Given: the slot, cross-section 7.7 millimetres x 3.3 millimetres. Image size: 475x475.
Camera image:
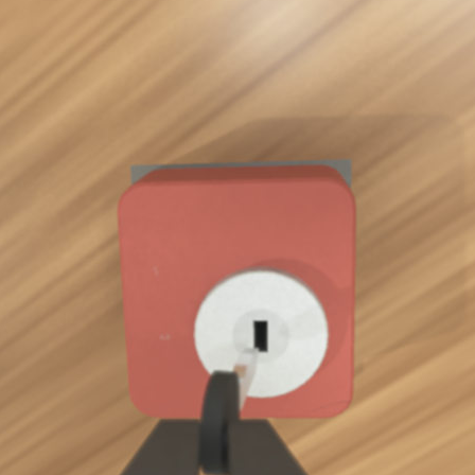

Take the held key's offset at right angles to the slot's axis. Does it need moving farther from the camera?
No.
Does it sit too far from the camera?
Yes.
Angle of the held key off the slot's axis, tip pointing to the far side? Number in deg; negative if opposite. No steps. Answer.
-3
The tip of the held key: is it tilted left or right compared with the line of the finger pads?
right
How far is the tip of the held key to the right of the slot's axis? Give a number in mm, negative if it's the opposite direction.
-2
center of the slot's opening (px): (260, 336)
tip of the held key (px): (251, 352)
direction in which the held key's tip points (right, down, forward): [0.22, -0.31, 0.92]
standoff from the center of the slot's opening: 7 mm
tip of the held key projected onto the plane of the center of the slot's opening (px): (252, 342)
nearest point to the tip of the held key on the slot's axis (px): (260, 346)
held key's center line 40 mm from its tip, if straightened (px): (244, 433)
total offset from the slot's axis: 2 mm
